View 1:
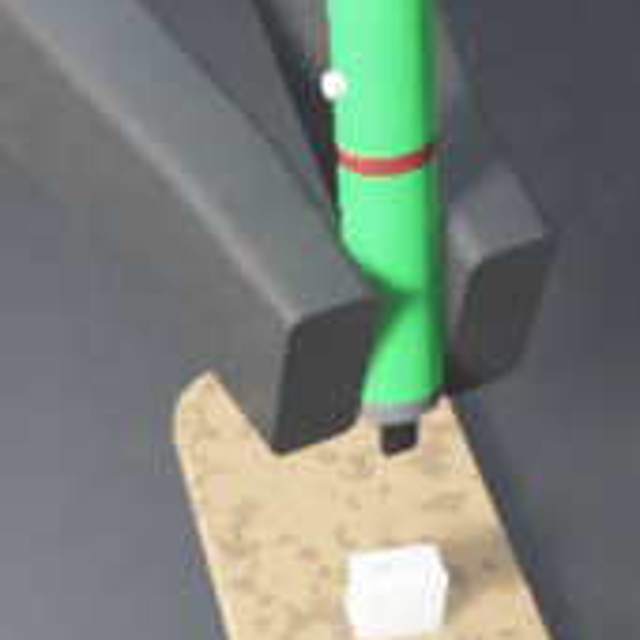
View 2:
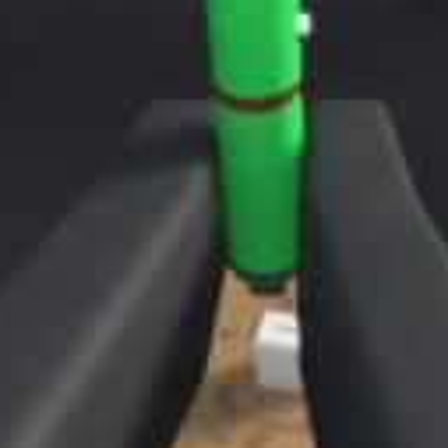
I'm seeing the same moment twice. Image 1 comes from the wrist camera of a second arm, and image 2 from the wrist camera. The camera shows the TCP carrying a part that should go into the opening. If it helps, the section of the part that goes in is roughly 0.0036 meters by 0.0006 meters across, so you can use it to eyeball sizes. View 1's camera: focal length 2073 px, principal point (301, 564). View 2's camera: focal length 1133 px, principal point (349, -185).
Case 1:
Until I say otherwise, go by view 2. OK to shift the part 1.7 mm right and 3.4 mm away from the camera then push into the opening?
Not yet. Swing the part's rear end 3° left and 7° away from the camera, pivoting on its tip. Roll it 14° clockwise, as seen from its rear end. Then make that move, and guide it straight in.

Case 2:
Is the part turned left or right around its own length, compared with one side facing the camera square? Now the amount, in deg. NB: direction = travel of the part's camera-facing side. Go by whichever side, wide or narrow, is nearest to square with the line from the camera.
Unclear from this view: probably between 21° left and 8° right. I'd look again from closer, or from another side.

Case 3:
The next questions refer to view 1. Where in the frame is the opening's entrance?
(400, 564)

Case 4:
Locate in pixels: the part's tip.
(400, 452)

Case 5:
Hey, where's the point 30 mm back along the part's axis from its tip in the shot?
(386, 115)

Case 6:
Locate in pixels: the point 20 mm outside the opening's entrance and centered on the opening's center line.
(422, 374)

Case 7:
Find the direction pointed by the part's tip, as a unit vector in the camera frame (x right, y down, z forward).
[0.06, 0.76, 0.64]

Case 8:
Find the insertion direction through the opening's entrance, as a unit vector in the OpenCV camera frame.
[-0.05, 0.72, 0.69]

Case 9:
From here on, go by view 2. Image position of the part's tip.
(268, 294)

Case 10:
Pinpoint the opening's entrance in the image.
(291, 330)

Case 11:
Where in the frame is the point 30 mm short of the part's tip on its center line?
(255, 57)

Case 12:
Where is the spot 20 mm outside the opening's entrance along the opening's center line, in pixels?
(271, 175)

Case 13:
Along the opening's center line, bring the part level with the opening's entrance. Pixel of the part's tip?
(277, 361)

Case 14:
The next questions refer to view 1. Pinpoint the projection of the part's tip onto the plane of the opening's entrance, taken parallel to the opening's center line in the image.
(391, 532)
